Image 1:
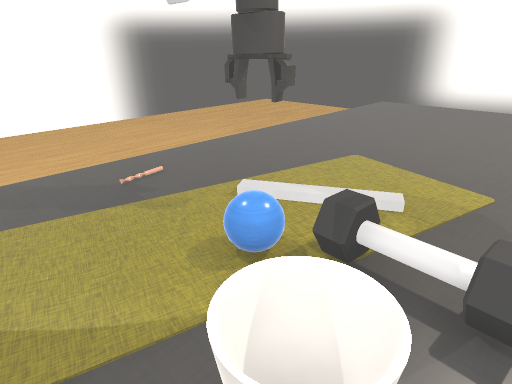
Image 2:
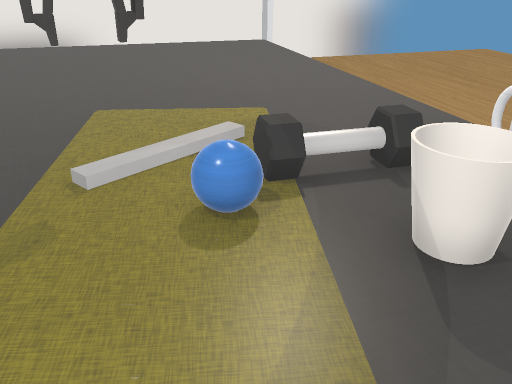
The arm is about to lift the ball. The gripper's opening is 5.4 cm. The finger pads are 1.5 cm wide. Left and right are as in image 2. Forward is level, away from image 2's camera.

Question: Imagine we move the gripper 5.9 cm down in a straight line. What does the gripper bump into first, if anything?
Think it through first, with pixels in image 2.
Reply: Path of the gripper's tip: (89, 42) to (97, 106)
Height above the table: 13.5 cm to 7.6 cm
Nothing is in the way.
Answer: Nothing
